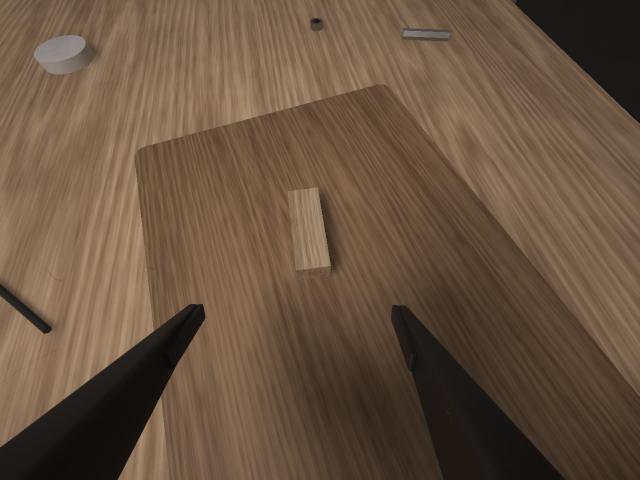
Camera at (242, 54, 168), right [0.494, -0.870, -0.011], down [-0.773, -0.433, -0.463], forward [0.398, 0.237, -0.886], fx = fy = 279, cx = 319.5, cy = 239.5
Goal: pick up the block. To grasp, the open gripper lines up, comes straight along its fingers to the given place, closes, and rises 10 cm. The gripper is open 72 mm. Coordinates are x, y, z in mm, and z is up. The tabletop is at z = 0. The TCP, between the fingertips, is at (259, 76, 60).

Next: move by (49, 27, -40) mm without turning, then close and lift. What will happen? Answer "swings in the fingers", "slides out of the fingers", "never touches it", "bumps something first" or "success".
never touches it

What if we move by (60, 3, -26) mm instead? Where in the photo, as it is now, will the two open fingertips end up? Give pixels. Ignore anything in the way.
(289, 225) and (418, 225)

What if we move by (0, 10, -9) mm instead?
(195, 304) and (365, 305)

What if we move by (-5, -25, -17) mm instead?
(259, 360) and (434, 361)

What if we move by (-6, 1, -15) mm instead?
(206, 329) and (375, 330)
